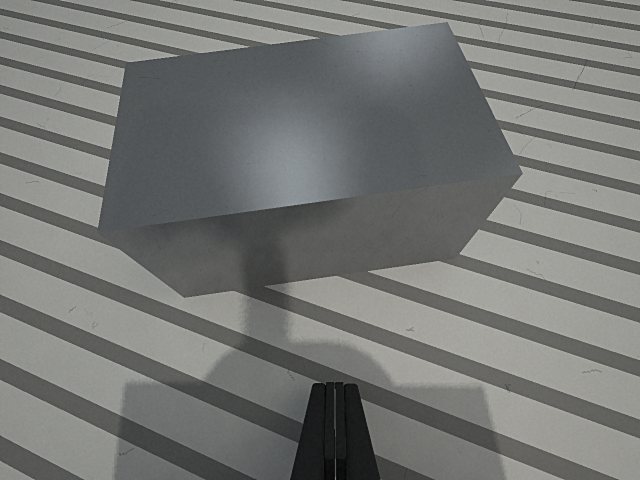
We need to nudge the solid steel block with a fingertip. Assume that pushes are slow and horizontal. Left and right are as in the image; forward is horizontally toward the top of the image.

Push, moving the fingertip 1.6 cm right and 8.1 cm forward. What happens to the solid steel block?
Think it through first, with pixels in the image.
The push goes from [334, 394] to [371, 174].
In the image, it goes mostly up.
The center of mass is at [306, 169]. Projected to the push's height, it's at [309, 198].
The push's line passes right of the center of mass.
Pushing up, right of the center of mass, turns it counterclockwise.
Answer: It slides, and turns counterclockwise by about 35° (seen from above).
